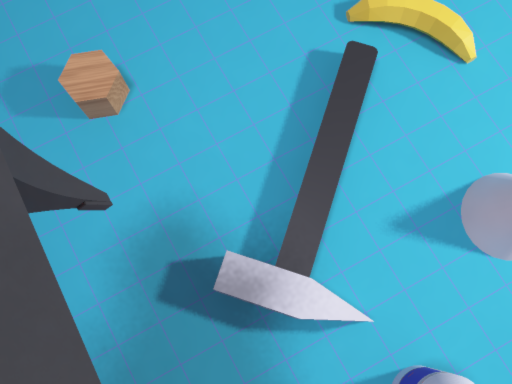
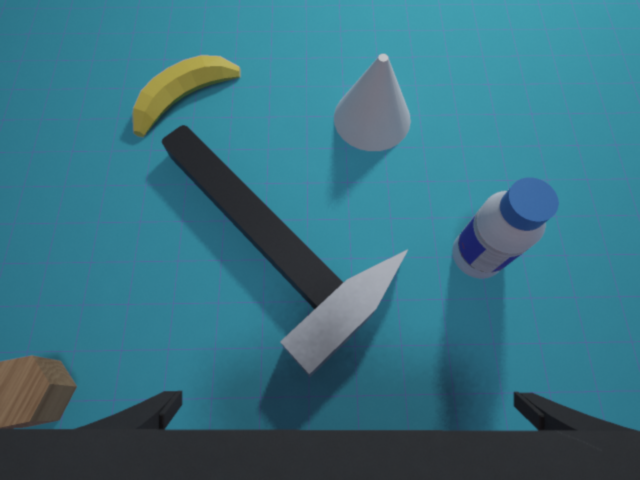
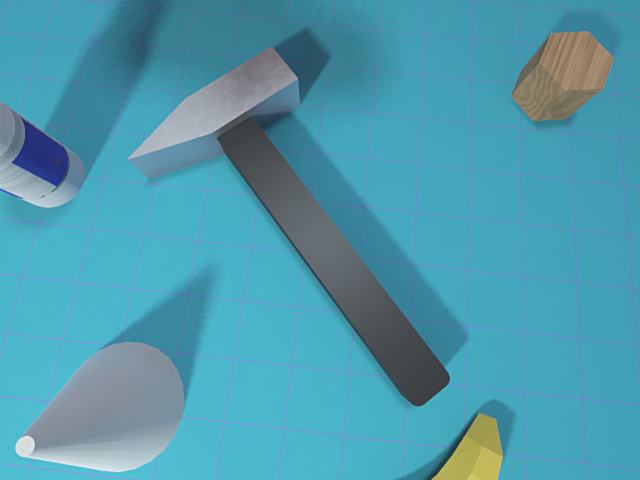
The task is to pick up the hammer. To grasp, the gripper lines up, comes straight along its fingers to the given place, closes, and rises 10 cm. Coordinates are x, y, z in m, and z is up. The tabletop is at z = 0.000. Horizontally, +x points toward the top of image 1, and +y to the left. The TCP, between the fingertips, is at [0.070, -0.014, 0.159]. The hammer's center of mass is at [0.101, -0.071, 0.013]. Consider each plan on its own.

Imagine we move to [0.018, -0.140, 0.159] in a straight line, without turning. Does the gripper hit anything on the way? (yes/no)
no

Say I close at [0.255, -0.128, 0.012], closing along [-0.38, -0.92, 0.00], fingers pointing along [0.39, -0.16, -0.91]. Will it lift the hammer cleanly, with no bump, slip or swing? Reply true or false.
false
